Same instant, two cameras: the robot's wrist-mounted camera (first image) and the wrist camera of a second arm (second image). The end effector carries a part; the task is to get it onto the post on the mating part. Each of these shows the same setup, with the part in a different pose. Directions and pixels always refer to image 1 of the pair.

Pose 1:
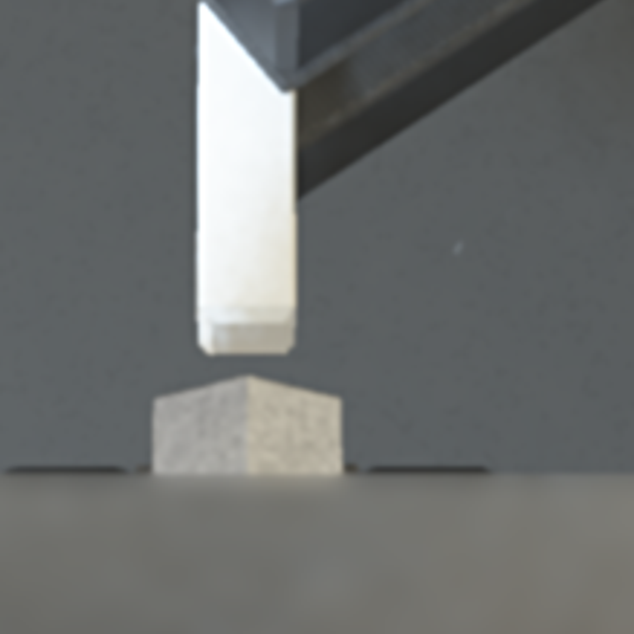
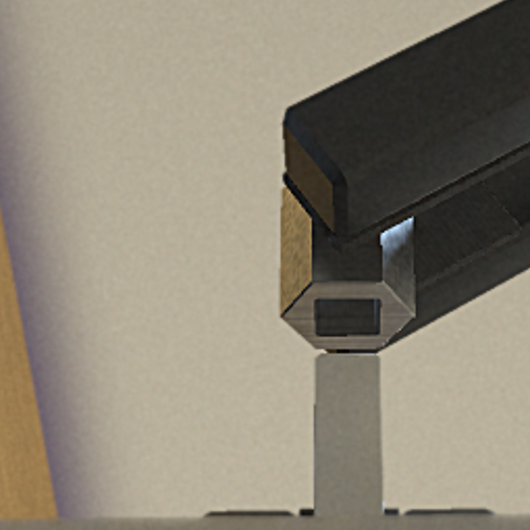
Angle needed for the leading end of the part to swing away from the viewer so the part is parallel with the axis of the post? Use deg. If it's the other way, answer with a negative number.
0
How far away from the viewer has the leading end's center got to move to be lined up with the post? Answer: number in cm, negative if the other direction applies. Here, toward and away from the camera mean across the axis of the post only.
0.00
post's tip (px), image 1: (246, 338)
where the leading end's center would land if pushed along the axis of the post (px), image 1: (246, 338)

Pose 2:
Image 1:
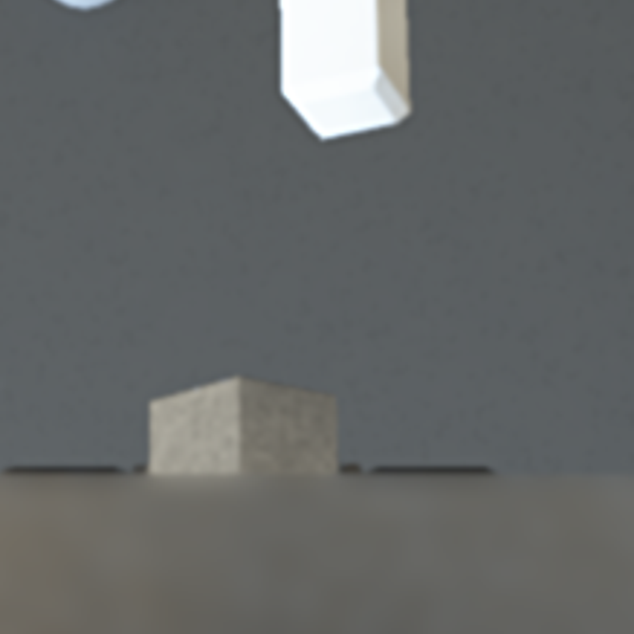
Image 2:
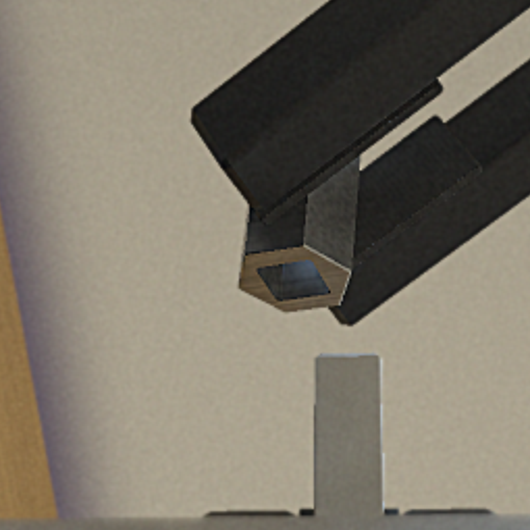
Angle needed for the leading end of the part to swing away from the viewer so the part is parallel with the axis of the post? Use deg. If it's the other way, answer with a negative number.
-4
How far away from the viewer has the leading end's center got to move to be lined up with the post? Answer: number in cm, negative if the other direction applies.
-1.34
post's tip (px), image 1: (347, 112)
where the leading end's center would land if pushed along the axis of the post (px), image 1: (245, 179)
